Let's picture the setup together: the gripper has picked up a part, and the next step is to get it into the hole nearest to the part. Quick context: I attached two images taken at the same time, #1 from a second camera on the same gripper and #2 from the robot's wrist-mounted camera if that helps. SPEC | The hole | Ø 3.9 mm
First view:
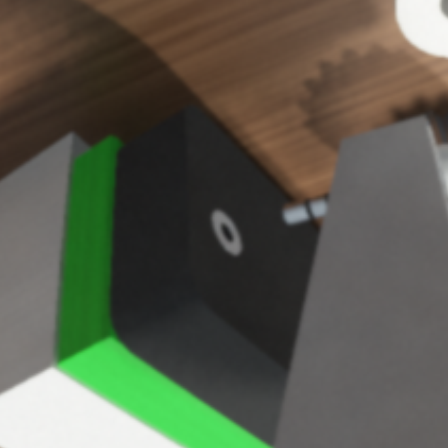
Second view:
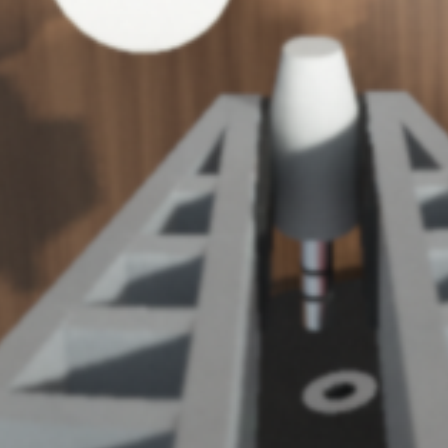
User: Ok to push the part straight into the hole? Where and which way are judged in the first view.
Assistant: Not yet. Tilt the part's rear end 11 deg up in the image, pivoting on its tip. Move the part 2.2 mm up in the image and 2.7 mm farther from the camera. Then guide it straight in.
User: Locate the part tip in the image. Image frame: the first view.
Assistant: (284, 215)
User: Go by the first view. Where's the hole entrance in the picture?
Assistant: (226, 232)
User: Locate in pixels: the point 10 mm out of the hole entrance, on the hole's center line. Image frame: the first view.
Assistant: (274, 206)
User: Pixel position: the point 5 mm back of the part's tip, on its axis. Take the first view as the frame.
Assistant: (312, 207)
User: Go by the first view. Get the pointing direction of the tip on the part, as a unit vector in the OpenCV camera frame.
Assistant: [-0.94, 0.25, 0.22]
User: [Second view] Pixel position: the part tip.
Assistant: (318, 324)
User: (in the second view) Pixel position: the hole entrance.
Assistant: (339, 391)
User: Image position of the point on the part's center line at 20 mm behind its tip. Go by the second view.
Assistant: (315, 171)
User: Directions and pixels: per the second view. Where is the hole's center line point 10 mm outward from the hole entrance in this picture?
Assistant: (323, 322)
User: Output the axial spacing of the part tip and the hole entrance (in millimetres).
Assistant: 11.8
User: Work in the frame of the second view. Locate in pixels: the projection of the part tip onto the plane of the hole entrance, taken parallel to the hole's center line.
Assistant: (338, 407)
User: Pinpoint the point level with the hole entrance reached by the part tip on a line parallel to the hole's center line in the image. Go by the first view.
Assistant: (227, 246)
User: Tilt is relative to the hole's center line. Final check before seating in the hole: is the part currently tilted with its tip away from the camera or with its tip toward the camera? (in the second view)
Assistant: It is tilted with its tip 7° away from the camera.
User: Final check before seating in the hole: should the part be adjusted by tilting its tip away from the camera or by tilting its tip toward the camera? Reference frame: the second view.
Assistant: It should be adjusted by tilting its tip 7° toward the camera.
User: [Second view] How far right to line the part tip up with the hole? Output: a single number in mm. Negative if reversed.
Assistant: +0.5
